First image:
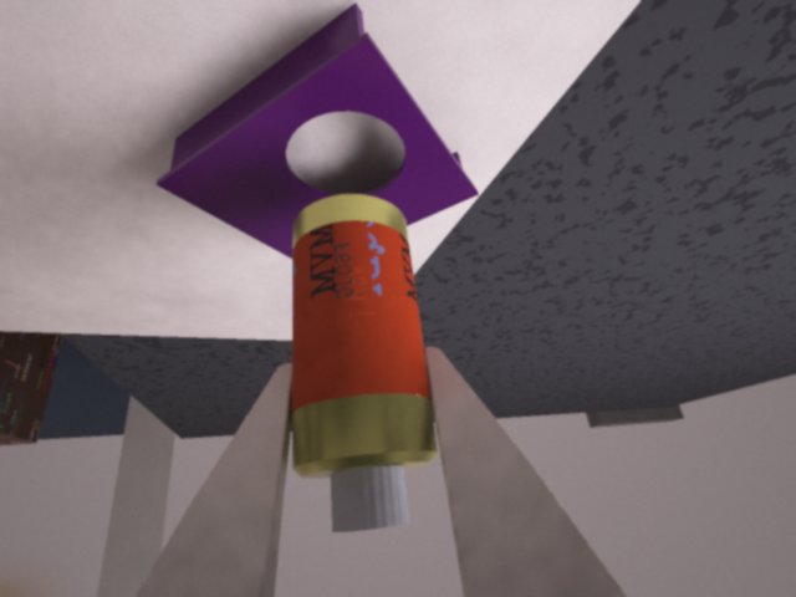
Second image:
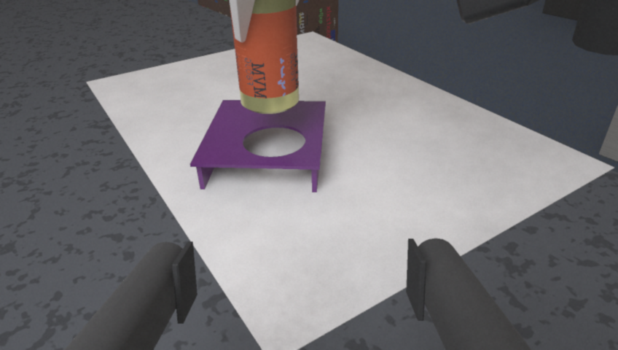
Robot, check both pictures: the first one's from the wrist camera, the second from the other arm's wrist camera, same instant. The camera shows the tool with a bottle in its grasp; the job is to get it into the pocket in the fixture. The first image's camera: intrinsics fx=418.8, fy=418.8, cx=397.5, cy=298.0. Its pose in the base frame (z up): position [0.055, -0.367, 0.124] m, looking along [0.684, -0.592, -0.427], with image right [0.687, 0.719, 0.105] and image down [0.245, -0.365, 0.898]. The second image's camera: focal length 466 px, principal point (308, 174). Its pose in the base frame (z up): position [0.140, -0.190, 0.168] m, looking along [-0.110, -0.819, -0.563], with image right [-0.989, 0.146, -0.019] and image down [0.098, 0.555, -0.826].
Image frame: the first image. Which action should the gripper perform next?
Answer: It's lined up and straight, so guide it straight in.

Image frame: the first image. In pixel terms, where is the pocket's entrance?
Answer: (347, 160)

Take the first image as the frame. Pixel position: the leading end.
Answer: (350, 226)

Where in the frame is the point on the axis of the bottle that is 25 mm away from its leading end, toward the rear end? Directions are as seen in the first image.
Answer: (355, 298)

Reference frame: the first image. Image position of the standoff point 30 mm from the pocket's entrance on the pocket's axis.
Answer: (352, 235)

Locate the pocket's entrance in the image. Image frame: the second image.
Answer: (274, 139)

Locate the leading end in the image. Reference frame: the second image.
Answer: (270, 102)

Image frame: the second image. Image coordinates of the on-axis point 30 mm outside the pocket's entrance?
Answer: (271, 96)

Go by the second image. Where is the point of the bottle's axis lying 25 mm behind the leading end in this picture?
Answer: (267, 62)

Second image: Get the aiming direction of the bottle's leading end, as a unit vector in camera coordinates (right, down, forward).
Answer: [0.02, 0.83, 0.56]

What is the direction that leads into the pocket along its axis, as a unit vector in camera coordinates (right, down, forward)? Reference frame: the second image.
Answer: [0.02, 0.83, 0.56]

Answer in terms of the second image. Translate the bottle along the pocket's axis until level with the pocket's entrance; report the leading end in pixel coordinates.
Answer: (272, 139)

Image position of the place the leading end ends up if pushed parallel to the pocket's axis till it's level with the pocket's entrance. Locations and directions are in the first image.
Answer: (346, 163)
